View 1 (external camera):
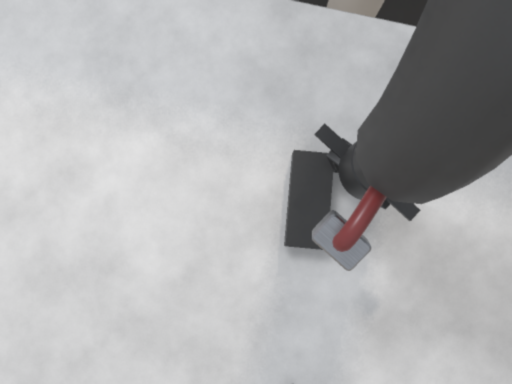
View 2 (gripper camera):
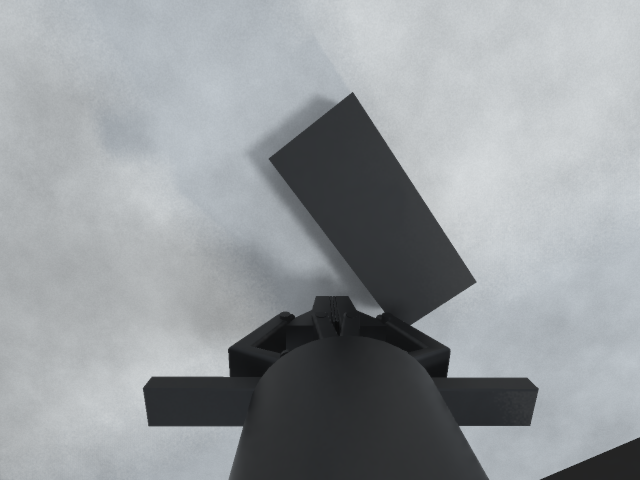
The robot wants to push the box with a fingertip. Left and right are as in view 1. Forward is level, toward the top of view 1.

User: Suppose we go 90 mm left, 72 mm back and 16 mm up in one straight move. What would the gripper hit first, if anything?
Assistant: The box
